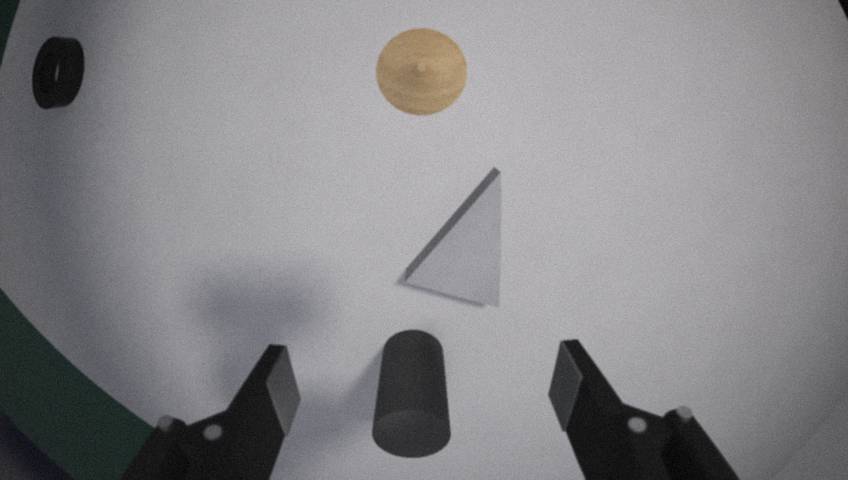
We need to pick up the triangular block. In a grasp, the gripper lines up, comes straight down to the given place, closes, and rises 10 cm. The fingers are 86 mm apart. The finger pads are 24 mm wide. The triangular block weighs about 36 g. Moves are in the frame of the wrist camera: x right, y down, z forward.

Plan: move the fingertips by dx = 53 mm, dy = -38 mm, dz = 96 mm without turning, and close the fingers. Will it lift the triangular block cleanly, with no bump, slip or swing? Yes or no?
No

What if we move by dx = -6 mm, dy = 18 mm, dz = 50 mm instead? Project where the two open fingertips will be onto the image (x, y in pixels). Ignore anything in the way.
(319, 372) and (502, 370)

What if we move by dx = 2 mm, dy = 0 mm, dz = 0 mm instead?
(301, 374) and (560, 368)
